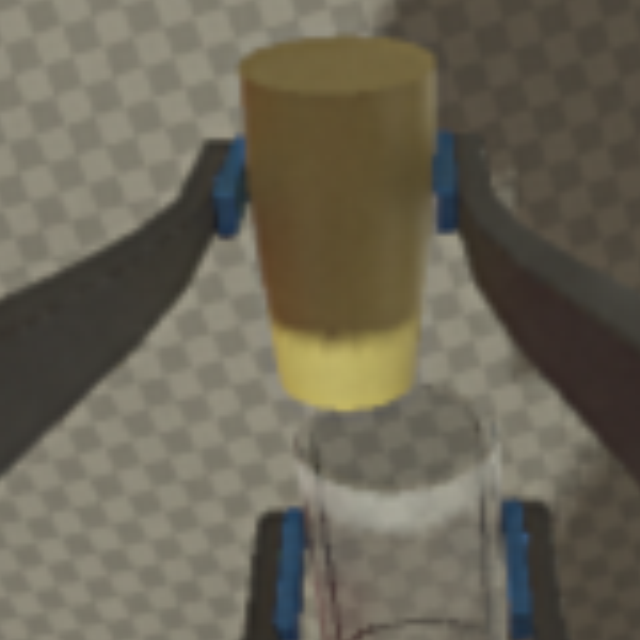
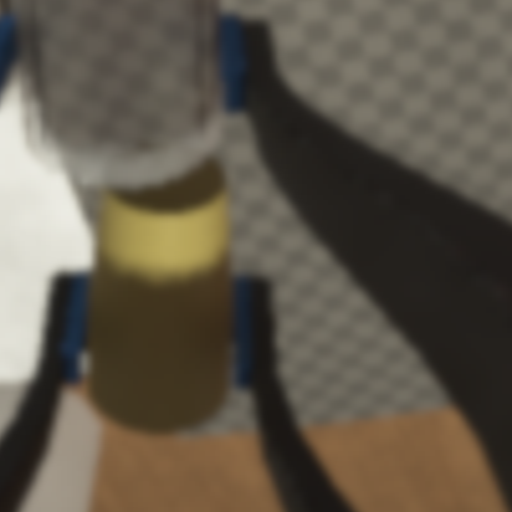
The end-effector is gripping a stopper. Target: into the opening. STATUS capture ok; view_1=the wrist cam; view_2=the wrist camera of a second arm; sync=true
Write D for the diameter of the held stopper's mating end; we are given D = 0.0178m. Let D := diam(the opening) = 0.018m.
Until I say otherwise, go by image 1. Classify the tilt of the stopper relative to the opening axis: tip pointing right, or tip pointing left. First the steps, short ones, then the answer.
Tip at x=348, y=373
30 mm back along its center line: x=338, y=103
If it were straight, that would be at x=322, y=105
The difference has a component of 15.6 px right
At about 10.42 px/mm, that's 15.6 / 10.42 = 1.5 mm
Its rear end leans asin(1.5 / 30) = 3° that way, so its tip points left
=> Left

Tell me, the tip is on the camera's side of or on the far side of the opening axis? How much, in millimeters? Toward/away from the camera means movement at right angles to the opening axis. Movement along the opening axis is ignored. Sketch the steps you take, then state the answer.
Image 1: tip at x=348, y=373, opening at x=395, y=434
Image 2: tip at x=164, y=177, opening at x=122, y=132
Let g be the gap along the axis, d the offset away from image 1's camera, and s the offset to the right in image 1
s ≈ -4.4 mm
In image 1 it looks 6.8 mm out along the axis: 0.83 g + 0.56 d + 0.01 s = 6.8
In image 2 it looks 5.4 mm out along the axis: 0.83 g - 0.55 d - 0.09 s = 5.4
Solving: g = 7.1 mm, d = 1.7 mm
=> 1.7 mm to the far side
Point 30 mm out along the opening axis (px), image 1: x=374, y=176
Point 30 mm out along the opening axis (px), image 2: x=132, y=329
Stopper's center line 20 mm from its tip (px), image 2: x=160, y=304
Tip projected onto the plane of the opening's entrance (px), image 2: x=163, y=125
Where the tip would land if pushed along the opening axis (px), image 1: x=353, y=429
